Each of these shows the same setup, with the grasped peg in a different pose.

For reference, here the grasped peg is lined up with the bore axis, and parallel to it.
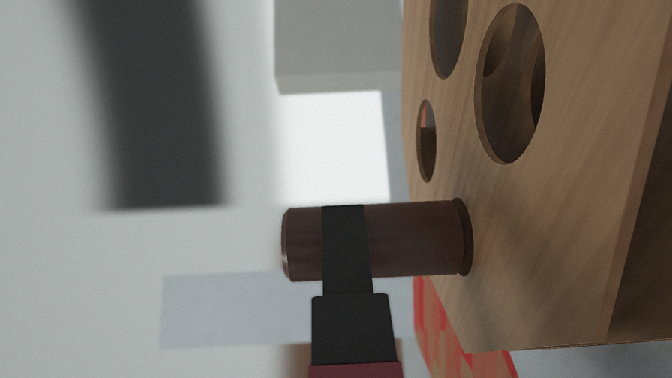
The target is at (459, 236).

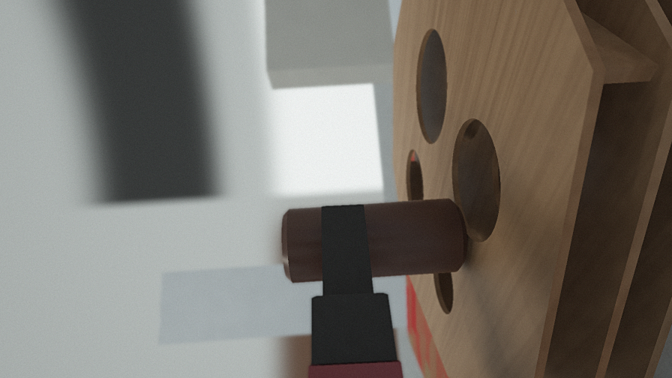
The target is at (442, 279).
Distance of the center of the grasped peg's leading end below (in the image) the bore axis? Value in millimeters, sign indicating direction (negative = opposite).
-16.4
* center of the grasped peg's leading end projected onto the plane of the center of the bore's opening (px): (459, 234)

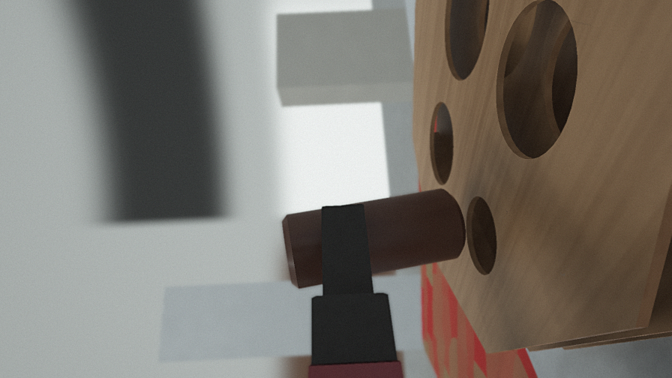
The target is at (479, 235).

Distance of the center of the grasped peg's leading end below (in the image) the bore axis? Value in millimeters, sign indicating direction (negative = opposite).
-4.9
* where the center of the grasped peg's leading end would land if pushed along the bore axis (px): (474, 221)

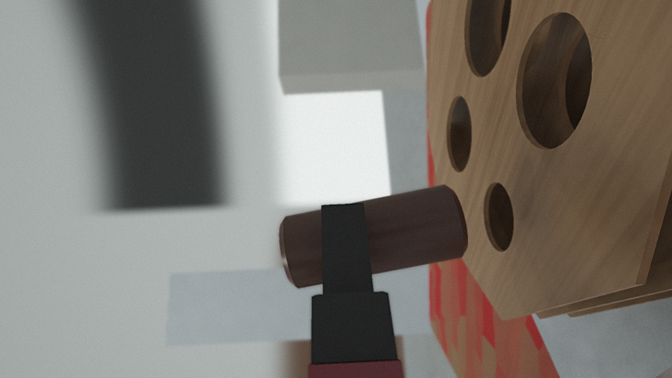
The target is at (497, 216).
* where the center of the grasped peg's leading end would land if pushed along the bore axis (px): (520, 216)

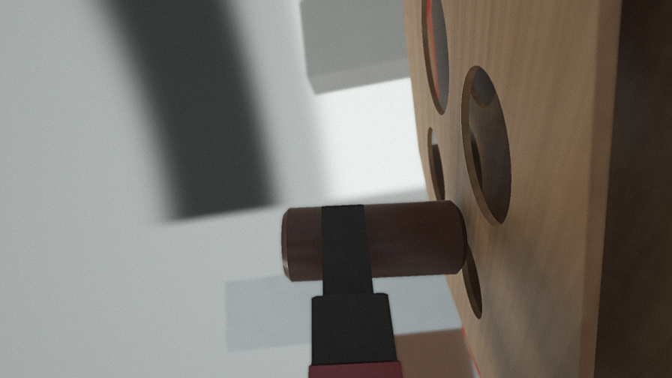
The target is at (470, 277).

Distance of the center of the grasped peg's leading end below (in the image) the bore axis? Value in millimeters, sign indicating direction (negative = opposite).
-14.0
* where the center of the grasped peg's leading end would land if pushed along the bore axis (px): (462, 235)

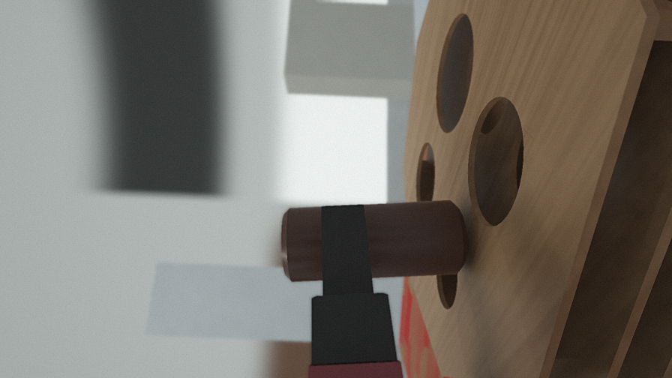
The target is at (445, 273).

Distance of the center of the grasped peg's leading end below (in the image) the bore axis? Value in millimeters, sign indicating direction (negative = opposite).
-13.6
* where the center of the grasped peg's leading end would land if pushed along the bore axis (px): (464, 236)

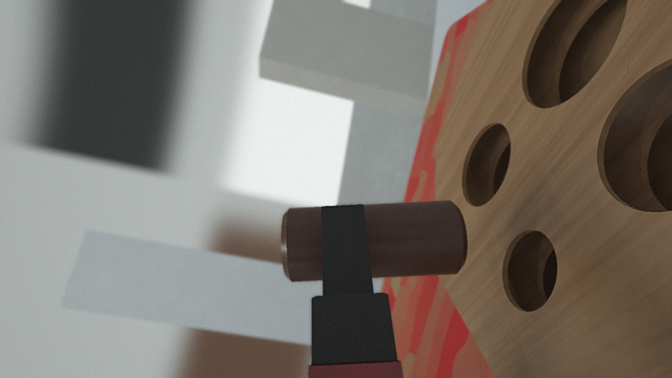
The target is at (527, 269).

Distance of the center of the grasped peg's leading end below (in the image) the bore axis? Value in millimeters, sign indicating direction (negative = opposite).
-6.3
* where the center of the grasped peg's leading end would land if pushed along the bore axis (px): (515, 248)

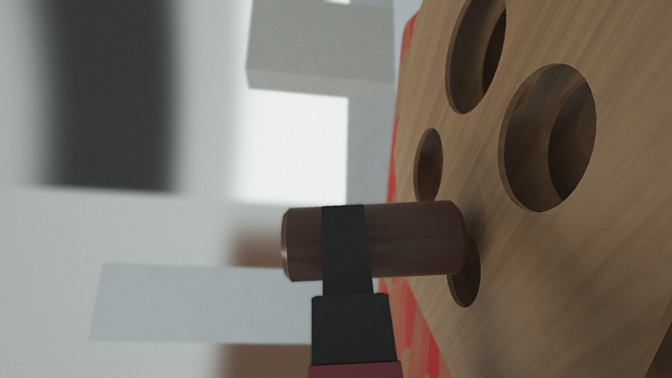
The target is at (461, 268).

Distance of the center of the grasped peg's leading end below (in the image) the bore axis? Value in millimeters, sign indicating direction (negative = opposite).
-10.9
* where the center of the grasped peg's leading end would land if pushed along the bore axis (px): (468, 237)
